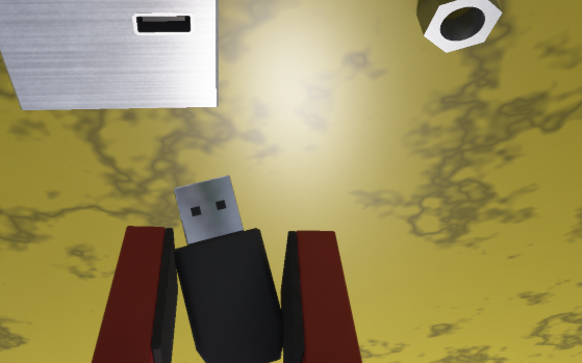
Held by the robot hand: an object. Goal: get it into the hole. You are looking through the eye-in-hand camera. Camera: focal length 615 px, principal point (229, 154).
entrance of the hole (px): (163, 24)
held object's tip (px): (201, 182)
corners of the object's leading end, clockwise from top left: (173, 188), (229, 174), (227, 177), (173, 190)
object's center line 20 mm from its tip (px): (224, 276)
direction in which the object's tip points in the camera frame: [-0.25, -0.96, 0.14]
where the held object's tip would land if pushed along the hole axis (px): (200, 66)
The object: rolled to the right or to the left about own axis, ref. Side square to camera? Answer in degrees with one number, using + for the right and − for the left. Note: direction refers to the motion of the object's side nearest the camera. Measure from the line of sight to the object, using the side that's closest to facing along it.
4
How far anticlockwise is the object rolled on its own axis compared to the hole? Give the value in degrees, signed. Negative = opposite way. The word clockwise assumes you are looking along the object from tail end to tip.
0
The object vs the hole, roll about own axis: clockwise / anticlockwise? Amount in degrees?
0 degrees
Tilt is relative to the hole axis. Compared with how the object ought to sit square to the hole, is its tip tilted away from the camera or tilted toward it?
Toward it
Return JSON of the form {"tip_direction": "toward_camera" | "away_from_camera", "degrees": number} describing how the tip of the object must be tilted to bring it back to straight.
{"tip_direction": "away_from_camera", "degrees": 29}
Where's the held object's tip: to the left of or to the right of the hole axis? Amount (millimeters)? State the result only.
right, 8.6 mm
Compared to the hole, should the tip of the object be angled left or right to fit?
Right.
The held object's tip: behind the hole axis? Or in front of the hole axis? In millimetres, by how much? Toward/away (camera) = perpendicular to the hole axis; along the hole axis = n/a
behind, 12.9 mm
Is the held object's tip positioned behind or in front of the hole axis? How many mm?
behind, 12.9 mm
